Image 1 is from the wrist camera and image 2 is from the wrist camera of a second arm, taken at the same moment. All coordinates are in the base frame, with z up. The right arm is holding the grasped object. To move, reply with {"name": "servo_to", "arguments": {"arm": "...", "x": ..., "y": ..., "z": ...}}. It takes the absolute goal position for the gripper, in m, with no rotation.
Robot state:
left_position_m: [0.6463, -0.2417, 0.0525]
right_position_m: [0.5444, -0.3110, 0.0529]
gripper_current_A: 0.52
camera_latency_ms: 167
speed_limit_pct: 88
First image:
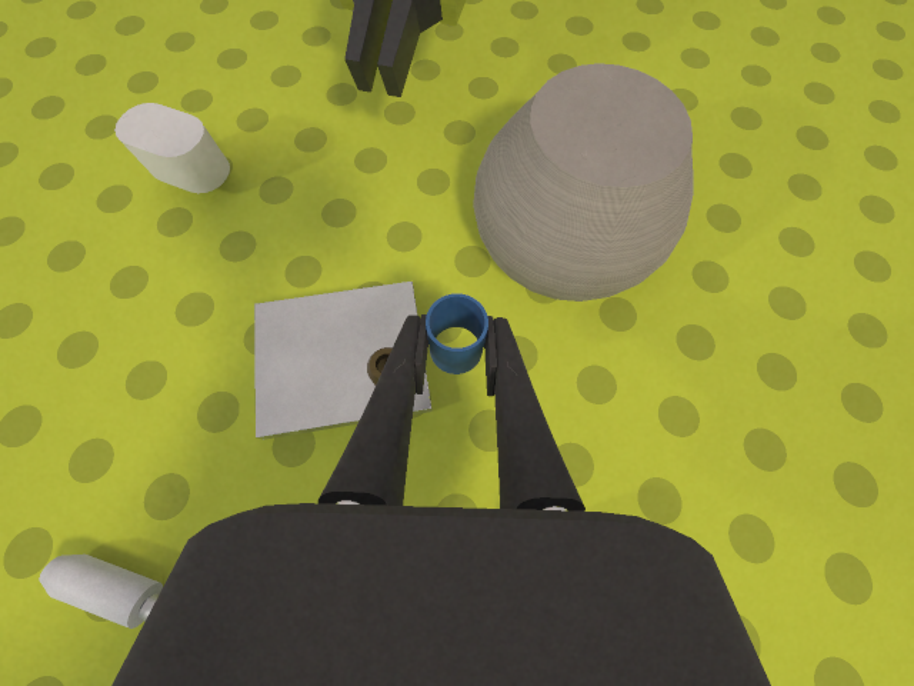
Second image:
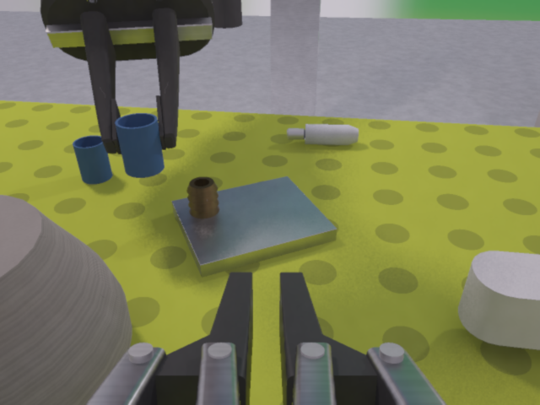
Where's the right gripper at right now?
[0.5444, -0.3110, 0.0529]
